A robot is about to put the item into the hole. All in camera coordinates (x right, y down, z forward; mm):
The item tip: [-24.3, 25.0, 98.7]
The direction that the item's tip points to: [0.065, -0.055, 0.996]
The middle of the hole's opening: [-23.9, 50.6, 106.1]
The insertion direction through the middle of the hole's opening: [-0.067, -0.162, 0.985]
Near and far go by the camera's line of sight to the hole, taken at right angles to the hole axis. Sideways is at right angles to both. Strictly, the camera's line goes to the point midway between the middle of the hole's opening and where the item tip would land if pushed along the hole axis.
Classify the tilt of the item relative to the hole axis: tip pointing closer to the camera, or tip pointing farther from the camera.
farther
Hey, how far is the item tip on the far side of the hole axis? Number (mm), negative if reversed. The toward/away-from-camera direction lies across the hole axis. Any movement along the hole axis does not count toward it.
-24.9
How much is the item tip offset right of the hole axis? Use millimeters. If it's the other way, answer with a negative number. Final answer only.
-8.8
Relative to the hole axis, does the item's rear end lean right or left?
left
